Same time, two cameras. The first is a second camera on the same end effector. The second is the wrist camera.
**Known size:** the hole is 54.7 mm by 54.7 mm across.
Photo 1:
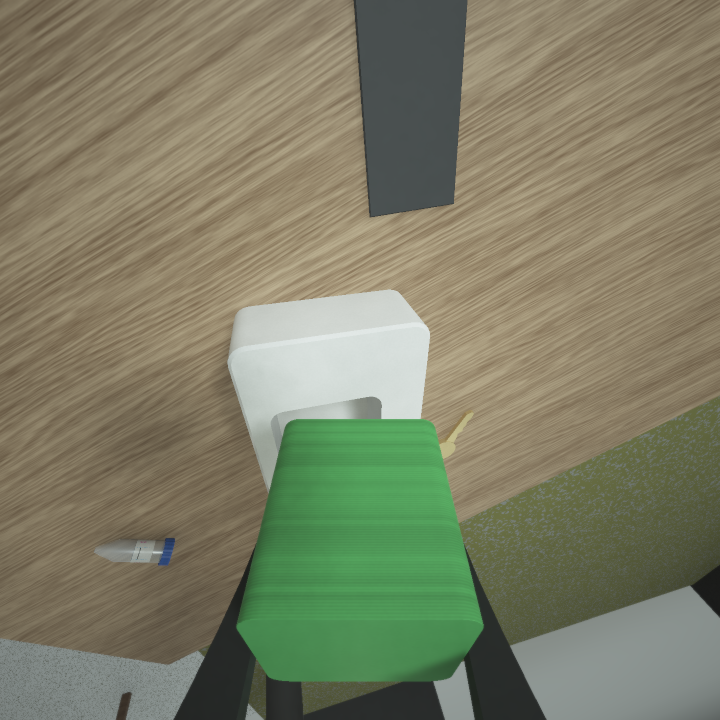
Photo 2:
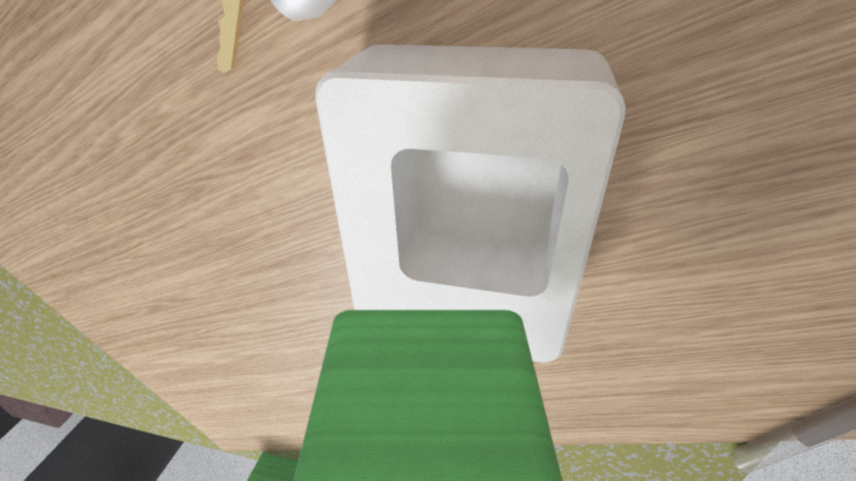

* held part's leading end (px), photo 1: [359, 466]
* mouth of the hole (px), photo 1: [331, 442]
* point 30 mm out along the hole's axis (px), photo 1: [341, 493]
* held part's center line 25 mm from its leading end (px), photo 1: [359, 531]
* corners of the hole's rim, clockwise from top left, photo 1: [268, 414], [382, 394], [380, 464], [286, 485]
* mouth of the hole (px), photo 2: [473, 228]
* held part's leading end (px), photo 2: [427, 370]
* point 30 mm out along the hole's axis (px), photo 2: [457, 289]
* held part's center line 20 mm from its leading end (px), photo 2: [427, 433]
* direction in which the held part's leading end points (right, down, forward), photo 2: [0.00, -0.59, 0.81]
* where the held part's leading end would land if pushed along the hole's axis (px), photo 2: [451, 286]
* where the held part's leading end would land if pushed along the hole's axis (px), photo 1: [341, 401]
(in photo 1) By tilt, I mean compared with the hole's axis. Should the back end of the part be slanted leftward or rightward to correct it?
It should be slanted rightward.
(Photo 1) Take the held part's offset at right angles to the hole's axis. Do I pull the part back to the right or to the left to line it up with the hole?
left
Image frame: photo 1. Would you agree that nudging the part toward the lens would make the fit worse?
Yes
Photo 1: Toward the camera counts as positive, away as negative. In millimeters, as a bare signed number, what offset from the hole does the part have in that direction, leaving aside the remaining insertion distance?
26.7
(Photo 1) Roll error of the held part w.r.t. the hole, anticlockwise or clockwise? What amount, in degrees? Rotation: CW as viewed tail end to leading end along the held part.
1 degree clockwise
